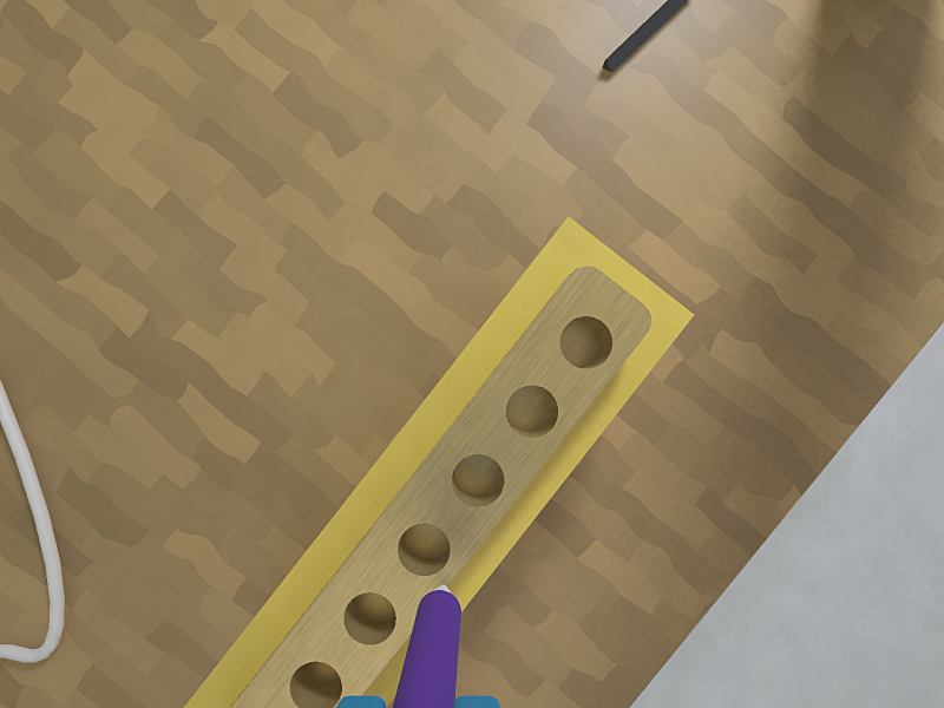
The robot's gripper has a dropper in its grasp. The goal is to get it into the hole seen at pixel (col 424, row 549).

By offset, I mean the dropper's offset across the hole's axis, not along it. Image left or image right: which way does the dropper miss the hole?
Image right
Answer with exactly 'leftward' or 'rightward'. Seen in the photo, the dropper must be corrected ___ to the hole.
leftward
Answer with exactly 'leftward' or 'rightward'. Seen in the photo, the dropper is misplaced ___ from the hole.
rightward
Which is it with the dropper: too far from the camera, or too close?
Too far from the camera, 10.2 mm.
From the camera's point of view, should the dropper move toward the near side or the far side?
Toward the near side.
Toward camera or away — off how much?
10.2 mm away from the camera.
